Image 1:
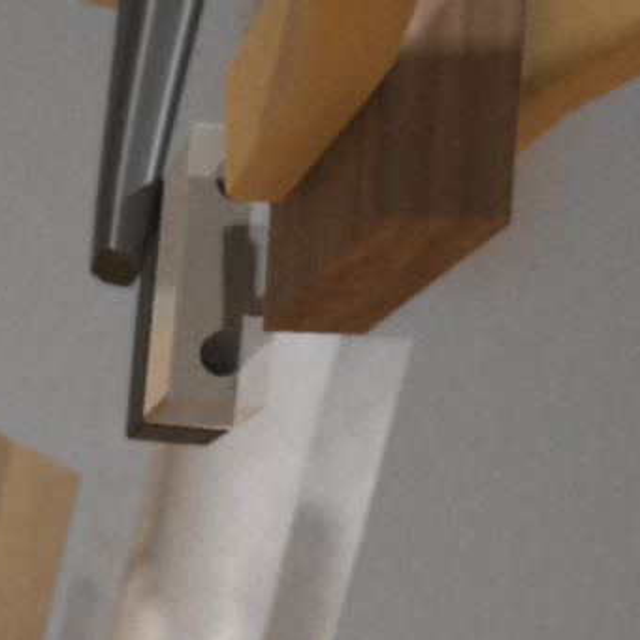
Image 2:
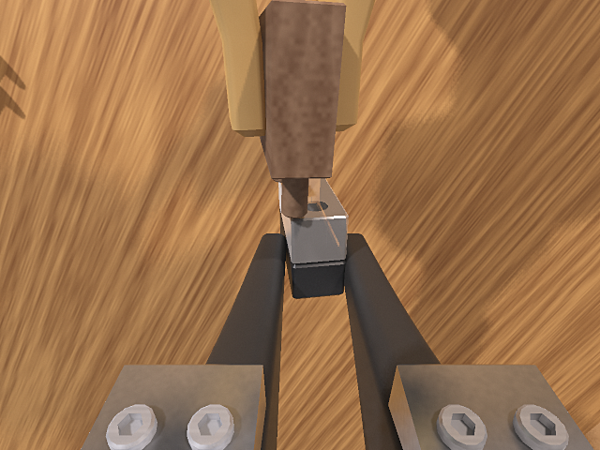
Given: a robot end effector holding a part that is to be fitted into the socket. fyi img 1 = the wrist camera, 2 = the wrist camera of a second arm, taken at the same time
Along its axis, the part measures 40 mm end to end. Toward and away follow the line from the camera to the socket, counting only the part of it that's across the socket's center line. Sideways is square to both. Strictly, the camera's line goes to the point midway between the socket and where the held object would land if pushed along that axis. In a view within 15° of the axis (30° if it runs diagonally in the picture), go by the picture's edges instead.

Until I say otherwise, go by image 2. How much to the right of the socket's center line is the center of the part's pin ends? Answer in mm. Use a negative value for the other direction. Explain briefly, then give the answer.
Leading end at (287, 195), socket at (307, 189)
Gap along the axis ≈ 1.2 mm
Pushed straight in, it lands at (287, 199)
Its miss has a component of 20.6 px left
Scale that way ≈ 3.73 px/mm
Offset = 20.6 / 3.73 = 5.5 mm
=> -5.5
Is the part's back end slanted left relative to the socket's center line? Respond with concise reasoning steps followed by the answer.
Leading end at (287, 195)
30 mm back along its center line: (290, 66)
If it were straight, that would be at (283, 66)
The difference has a component of 6.5 px right
At about 4.59 px/mm, that's 6.5 / 4.59 = 1.4 mm
Its back end leans asin(1.4 / 30) = 3° that way, so its leading end points left
=> No
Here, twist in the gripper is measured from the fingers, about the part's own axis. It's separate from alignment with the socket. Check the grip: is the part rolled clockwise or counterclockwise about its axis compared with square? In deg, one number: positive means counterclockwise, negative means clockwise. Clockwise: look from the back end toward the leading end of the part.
-3
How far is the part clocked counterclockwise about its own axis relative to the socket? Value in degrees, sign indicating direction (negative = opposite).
2
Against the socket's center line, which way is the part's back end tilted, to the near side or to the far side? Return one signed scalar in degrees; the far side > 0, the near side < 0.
0
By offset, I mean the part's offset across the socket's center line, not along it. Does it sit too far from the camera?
No.
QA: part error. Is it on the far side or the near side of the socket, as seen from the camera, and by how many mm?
Near side, 7.0 mm
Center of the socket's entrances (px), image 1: (231, 265)
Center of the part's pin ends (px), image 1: (287, 218)
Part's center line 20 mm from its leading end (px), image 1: (355, 132)
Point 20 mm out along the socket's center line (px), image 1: (296, 191)
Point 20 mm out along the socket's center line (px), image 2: (308, 114)
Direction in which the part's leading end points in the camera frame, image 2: [-0.04, 0.89, 0.45]
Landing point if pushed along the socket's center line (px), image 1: (283, 222)
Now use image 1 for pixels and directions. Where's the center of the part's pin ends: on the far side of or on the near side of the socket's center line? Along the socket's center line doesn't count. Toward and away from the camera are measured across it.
Far side
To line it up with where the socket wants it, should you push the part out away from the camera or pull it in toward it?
Pull in
